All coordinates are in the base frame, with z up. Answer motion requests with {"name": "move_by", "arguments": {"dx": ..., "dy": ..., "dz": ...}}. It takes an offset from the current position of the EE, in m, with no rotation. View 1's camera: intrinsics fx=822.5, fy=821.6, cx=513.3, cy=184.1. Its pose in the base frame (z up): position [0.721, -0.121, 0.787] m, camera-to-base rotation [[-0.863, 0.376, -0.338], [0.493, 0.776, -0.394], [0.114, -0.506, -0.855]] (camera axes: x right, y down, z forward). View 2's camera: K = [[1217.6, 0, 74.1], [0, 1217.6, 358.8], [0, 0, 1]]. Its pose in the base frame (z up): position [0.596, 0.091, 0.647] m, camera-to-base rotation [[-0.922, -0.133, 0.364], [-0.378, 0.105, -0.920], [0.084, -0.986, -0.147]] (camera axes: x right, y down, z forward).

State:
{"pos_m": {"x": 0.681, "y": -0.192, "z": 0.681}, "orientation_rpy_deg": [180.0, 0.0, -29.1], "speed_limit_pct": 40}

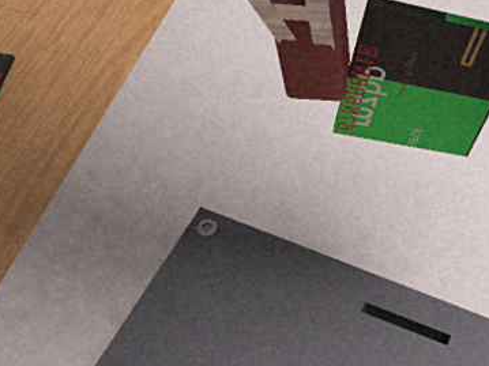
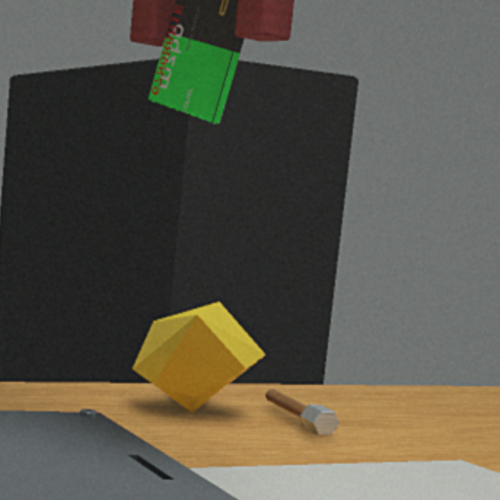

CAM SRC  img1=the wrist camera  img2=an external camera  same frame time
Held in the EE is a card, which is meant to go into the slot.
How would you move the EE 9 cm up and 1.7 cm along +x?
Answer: {"name": "move_by", "arguments": {"dx": 0.017, "dy": 0.000, "dz": 0.090}}

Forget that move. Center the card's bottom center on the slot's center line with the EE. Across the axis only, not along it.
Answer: {"name": "move_by", "arguments": {"dx": -0.001, "dy": 0.001, "dz": 0.000}}
